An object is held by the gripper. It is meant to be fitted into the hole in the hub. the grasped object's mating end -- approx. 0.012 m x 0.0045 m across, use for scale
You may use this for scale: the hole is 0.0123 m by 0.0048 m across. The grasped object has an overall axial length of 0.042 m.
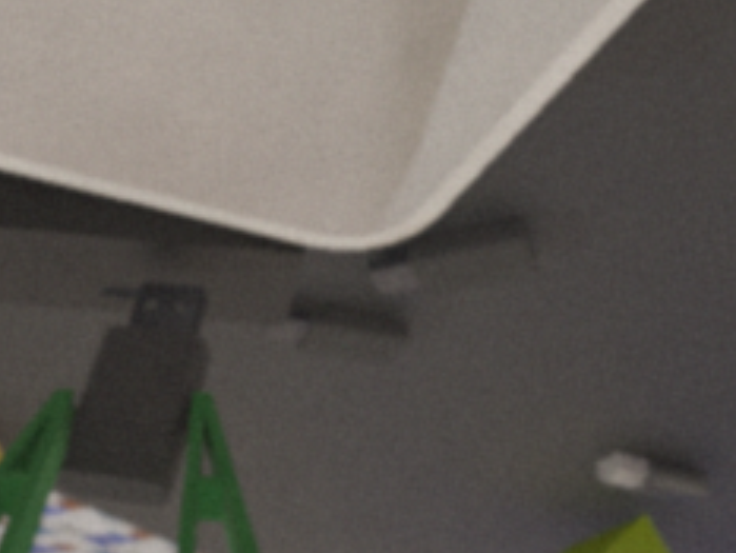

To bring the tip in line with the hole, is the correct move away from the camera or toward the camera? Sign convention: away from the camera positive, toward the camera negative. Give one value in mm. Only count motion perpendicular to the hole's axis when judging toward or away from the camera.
9.3
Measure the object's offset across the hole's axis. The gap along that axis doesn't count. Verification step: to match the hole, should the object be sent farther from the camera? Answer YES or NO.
YES
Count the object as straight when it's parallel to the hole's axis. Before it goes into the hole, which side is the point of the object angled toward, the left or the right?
It's angled toward the right.
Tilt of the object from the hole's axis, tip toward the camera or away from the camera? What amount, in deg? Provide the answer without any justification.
7° away
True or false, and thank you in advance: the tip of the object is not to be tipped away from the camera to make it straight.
True
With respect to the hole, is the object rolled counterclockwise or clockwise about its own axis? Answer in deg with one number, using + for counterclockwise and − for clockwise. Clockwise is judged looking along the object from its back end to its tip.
12
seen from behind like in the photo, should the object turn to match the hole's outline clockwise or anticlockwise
clockwise
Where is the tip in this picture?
(175, 291)
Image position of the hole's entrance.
(130, 292)
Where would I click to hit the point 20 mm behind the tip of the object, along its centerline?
(147, 378)
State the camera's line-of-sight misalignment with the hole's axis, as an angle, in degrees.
60
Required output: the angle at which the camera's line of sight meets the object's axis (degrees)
52
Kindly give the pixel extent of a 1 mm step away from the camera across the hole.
2.6
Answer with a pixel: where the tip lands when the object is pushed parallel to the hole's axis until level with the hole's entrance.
(177, 272)
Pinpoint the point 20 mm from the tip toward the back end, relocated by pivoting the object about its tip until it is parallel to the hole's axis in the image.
(166, 389)
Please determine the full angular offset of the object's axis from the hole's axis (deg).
13
